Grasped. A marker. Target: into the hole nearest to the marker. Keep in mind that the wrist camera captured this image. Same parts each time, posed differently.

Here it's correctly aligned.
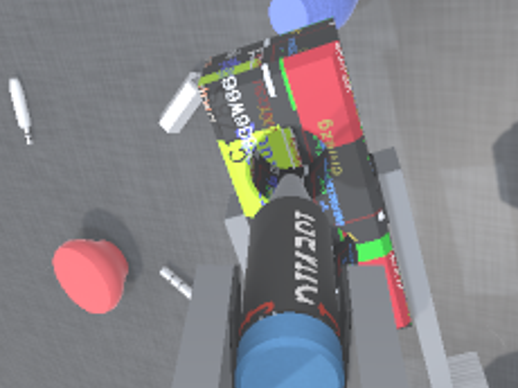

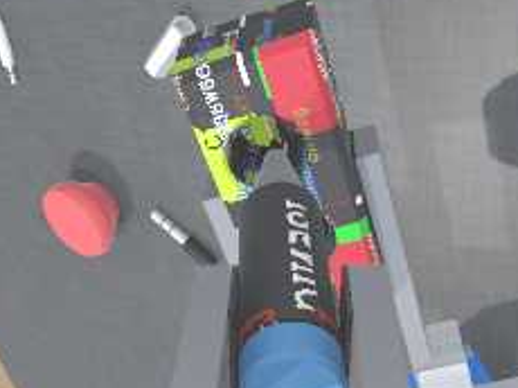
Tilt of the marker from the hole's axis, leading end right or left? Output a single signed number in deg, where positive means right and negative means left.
-3
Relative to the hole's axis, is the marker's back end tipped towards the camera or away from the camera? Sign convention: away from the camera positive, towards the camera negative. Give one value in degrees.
0

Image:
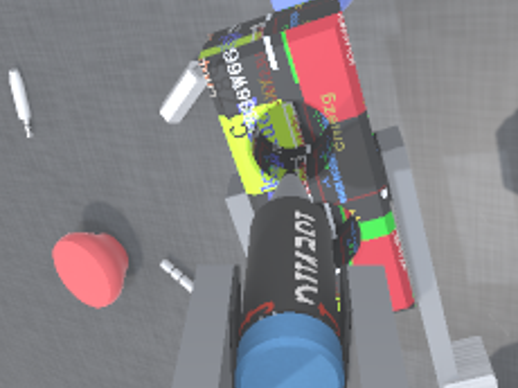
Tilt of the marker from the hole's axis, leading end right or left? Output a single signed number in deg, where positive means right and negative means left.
0
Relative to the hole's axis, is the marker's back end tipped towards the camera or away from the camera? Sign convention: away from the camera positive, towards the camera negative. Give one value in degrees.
0

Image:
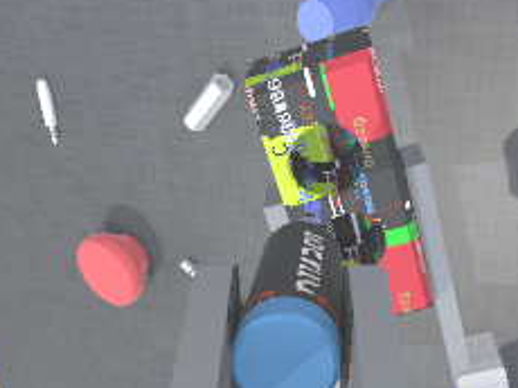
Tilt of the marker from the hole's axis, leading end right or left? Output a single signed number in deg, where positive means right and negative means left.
3
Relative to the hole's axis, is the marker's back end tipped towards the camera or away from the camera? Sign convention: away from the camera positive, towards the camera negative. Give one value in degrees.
-11

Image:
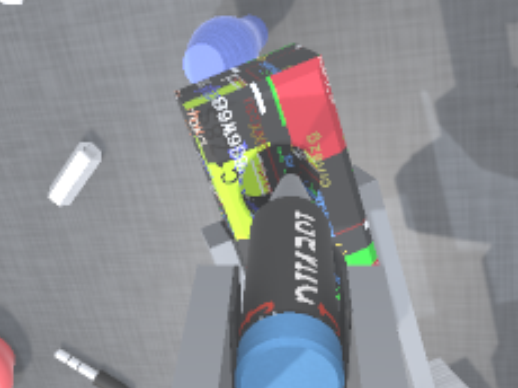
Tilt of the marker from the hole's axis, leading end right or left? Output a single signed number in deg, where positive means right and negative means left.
15
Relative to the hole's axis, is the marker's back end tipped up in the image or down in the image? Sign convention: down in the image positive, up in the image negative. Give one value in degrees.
7

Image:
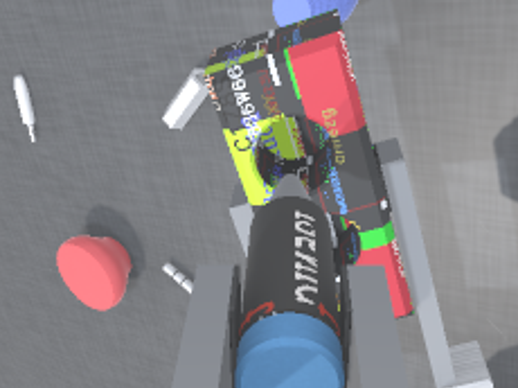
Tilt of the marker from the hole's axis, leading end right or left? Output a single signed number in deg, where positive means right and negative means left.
0
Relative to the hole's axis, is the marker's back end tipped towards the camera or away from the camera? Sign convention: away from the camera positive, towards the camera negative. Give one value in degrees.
0

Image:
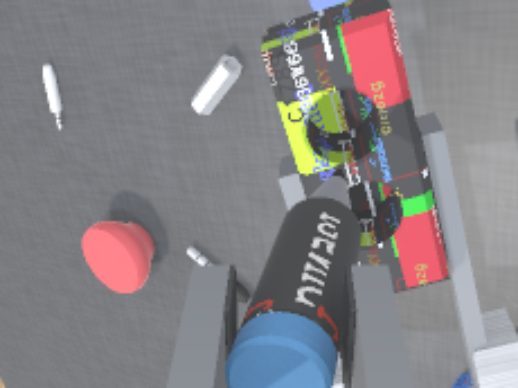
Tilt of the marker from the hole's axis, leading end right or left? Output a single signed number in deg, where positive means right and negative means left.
9
